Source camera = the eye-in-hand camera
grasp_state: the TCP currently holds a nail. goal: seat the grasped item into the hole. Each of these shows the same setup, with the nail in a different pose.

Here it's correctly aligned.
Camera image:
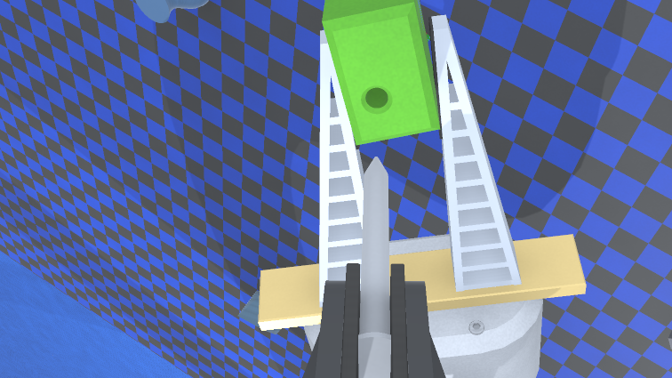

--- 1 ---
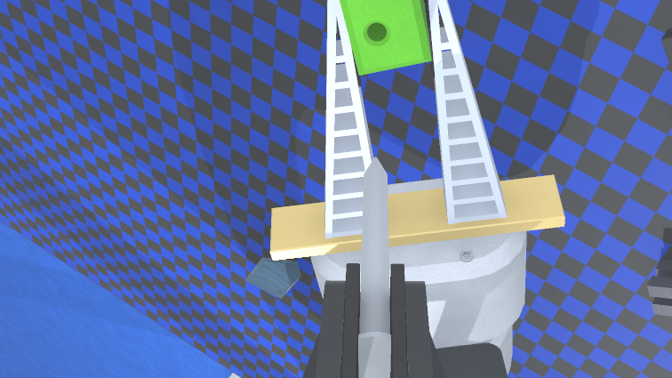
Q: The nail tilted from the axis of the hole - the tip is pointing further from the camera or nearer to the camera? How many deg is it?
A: further, 0.3°
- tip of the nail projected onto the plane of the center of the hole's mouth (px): x=376, y=34

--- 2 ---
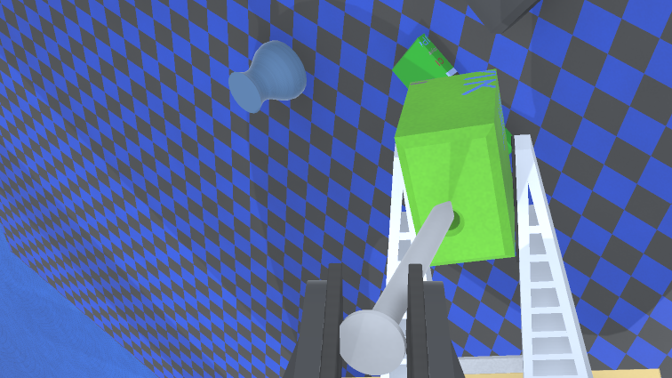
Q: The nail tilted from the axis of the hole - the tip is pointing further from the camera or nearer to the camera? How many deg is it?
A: further, 5.9°
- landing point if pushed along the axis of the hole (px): x=449, y=202
